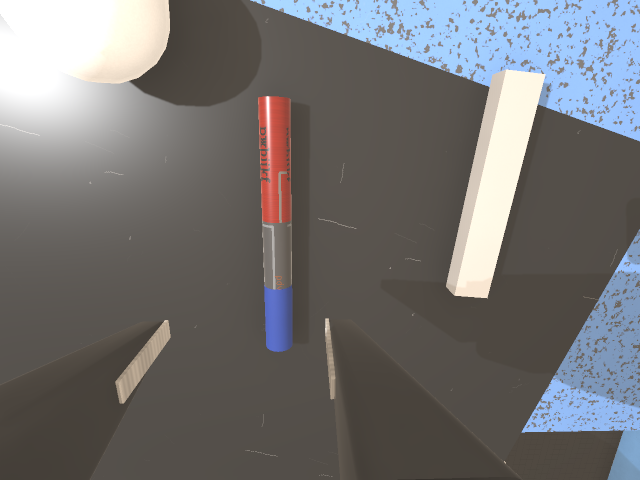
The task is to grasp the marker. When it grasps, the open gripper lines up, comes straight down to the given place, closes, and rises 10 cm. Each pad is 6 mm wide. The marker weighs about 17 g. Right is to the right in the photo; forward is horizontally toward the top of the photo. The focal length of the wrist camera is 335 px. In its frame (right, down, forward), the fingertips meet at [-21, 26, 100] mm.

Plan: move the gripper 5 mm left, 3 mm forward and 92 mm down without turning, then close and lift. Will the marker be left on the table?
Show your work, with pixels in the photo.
Open fingertips: [225, 236] and [308, 236]
Their height above the table: 8 mm
Way in: clear.
The fingers overlap it by 8 mm from their tips.
Width at the pads: 15 mm
Once gripped, the pads press on it head-on.
Weight: about 17 g
Center of mass: [277, 234], 1 mm horizontally from the middle of where it's gripped
The pads can hold that.
Answer: No

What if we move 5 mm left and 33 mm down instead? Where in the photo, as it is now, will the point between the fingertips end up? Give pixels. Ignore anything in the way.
[248, 283]

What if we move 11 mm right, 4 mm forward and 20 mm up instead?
[277, 356]

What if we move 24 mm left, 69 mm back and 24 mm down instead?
[209, 444]

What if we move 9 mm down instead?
[252, 313]
